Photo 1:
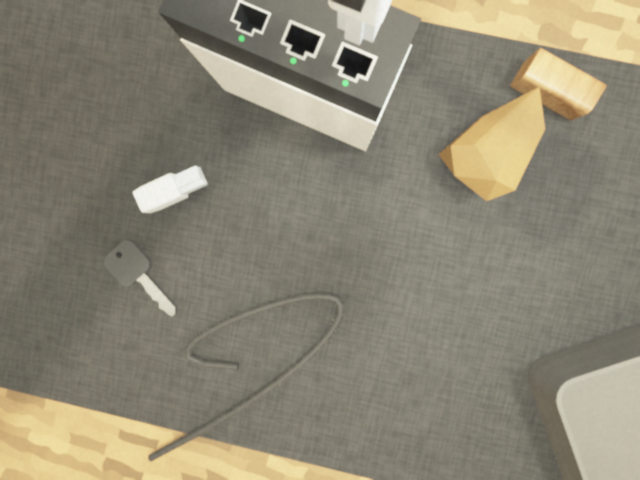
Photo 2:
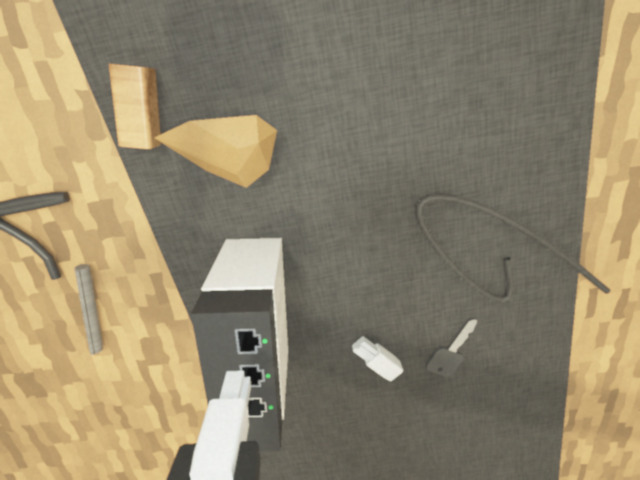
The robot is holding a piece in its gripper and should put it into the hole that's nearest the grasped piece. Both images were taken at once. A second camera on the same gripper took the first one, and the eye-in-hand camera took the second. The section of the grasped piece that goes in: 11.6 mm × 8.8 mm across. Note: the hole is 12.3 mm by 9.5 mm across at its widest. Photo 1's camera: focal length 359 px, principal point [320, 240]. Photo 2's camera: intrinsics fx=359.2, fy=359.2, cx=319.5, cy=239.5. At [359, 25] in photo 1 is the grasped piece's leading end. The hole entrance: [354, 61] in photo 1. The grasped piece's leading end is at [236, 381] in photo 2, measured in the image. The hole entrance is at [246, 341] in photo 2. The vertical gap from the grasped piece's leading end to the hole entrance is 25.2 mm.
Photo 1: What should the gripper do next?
It's lined up and straight, so slide it straight in.
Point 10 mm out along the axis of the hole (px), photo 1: [356, 48]
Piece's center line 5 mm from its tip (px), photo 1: [360, 16]
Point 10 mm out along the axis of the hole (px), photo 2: [243, 356]
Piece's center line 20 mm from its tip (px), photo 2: [226, 424]
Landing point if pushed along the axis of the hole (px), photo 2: [246, 341]
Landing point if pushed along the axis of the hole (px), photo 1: [355, 61]
